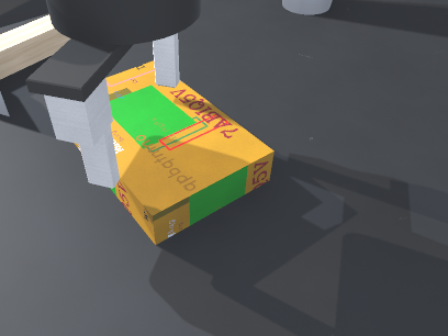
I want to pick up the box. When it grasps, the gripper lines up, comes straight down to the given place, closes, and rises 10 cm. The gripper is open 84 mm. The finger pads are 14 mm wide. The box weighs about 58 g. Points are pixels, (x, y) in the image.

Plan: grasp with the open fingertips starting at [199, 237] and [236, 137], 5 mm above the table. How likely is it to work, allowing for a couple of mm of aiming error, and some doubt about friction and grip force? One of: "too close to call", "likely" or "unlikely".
unlikely
